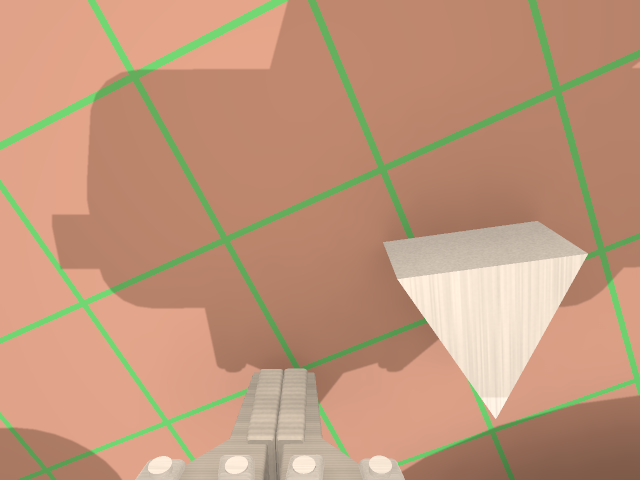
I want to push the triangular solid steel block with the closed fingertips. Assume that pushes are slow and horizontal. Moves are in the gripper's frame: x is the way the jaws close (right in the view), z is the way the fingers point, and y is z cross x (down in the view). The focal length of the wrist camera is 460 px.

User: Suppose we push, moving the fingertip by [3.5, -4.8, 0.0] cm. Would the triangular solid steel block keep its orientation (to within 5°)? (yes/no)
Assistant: no
